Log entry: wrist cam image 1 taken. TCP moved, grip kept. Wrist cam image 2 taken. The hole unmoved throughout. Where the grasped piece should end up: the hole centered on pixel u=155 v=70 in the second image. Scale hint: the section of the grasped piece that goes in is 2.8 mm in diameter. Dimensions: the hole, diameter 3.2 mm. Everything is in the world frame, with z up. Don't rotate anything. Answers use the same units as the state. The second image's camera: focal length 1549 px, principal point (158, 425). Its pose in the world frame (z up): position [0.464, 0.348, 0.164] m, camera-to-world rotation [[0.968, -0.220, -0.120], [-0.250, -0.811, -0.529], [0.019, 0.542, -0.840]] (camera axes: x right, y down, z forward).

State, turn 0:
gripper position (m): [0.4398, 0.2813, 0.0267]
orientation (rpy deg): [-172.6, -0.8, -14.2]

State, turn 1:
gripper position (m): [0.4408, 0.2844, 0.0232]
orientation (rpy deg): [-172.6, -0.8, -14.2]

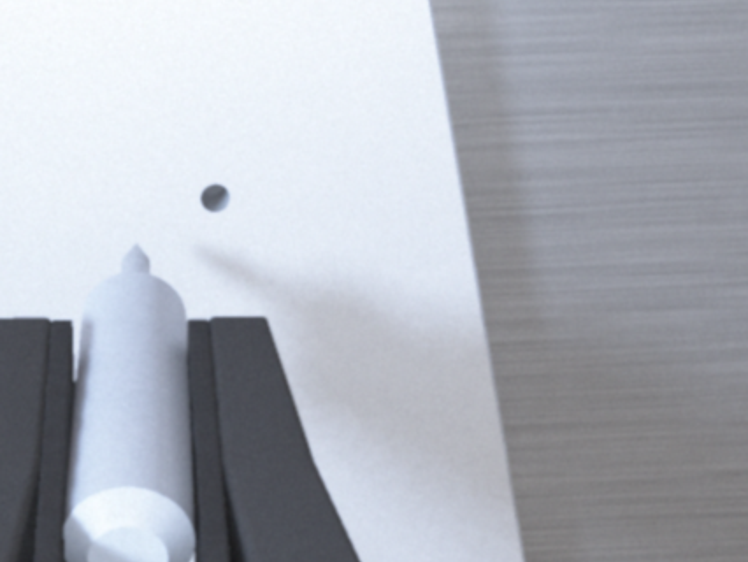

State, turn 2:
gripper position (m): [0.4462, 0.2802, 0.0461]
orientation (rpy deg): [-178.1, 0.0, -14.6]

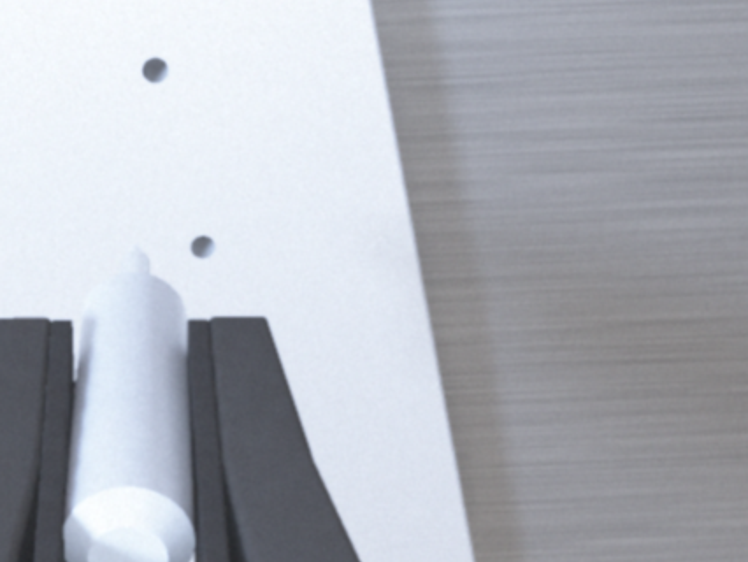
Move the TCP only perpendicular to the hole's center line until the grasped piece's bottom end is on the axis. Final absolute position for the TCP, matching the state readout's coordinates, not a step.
[0.4505, 0.2870, 0.0461]
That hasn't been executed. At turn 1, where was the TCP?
[0.4408, 0.2844, 0.0232]
